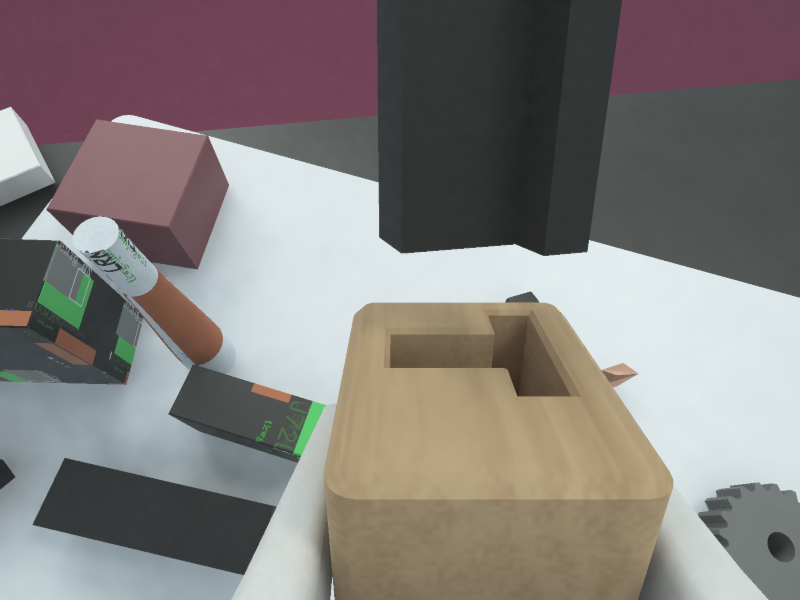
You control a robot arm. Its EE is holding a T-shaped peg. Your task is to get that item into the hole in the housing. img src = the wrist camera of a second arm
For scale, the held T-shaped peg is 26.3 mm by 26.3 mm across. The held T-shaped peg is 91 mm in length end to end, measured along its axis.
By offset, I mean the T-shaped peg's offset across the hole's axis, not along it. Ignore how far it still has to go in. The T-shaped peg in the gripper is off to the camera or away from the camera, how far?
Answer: Away from the camera, 4.3 mm.
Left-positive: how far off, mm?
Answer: 1.5 mm
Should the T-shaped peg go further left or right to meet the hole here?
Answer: right
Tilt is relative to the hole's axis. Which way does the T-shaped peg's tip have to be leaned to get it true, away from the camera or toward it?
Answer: Away
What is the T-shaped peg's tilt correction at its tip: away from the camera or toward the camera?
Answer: The tip needs 5° away from the camera.
